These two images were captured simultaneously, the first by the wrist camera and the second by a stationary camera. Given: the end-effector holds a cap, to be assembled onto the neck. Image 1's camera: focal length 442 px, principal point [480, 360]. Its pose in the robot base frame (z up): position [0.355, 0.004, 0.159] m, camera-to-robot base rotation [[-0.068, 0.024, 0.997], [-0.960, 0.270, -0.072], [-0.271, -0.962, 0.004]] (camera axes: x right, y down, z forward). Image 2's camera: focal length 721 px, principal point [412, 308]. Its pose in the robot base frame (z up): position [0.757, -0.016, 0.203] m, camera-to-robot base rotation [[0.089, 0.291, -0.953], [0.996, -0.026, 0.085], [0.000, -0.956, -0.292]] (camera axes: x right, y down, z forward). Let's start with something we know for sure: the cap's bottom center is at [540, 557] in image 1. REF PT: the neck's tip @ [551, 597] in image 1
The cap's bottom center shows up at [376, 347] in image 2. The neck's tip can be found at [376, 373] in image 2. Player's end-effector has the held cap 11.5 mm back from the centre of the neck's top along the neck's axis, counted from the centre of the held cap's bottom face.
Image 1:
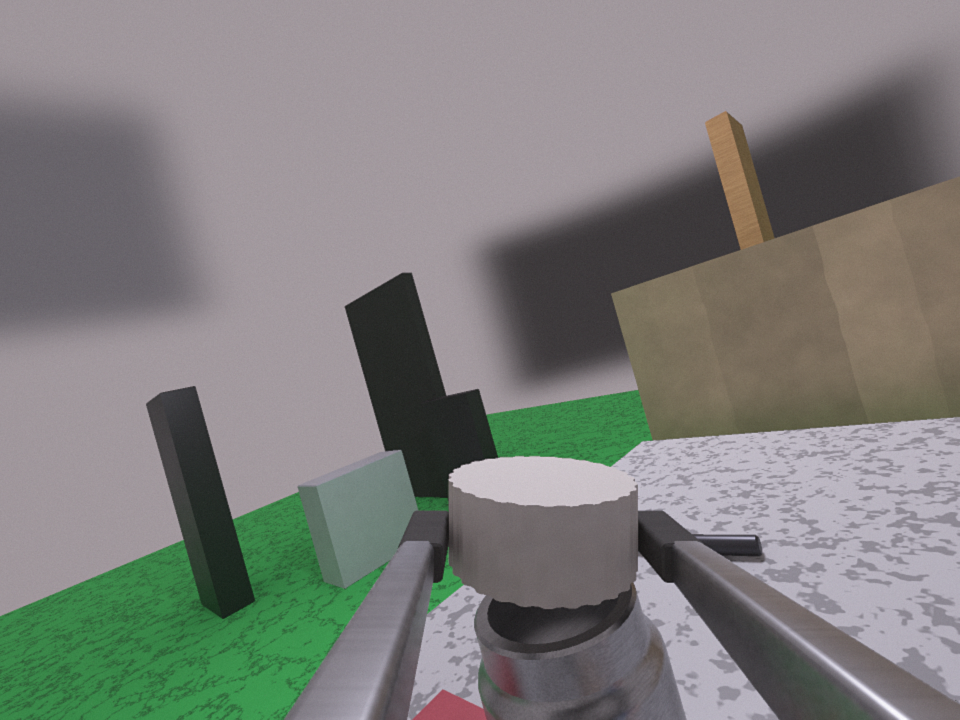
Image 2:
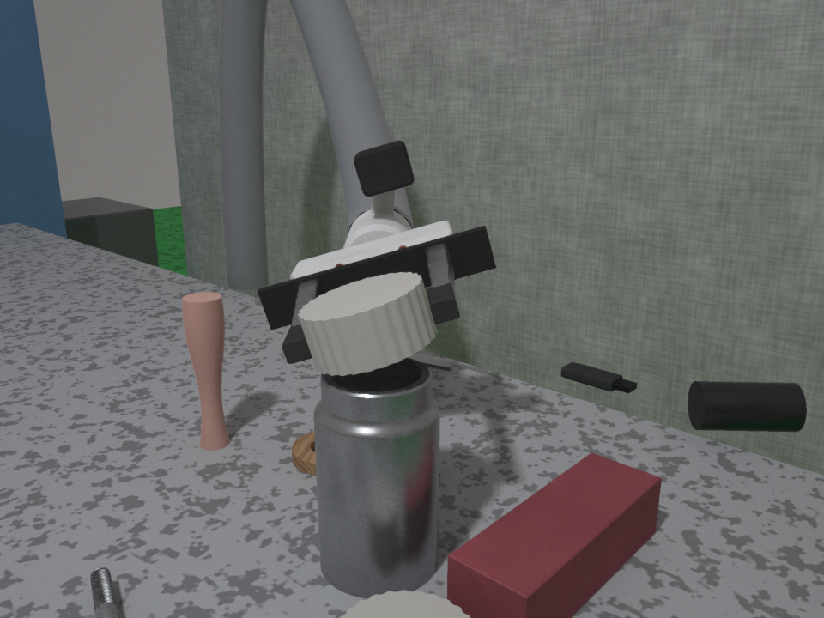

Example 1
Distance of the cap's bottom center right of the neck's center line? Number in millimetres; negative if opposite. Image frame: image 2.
0
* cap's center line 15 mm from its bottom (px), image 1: [540, 504]
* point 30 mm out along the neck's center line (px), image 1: [522, 494]
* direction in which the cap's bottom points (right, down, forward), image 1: [0.00, 1.00, 0.00]
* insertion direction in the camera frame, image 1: [0.27, 0.96, 0.00]
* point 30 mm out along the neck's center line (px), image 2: [375, 303]
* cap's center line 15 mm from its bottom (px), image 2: [365, 313]
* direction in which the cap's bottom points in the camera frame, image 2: [0.27, 0.92, 0.28]
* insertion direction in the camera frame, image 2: [0.00, 0.96, 0.29]
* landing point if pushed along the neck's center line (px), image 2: [376, 373]
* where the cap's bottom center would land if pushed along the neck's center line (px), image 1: [551, 597]
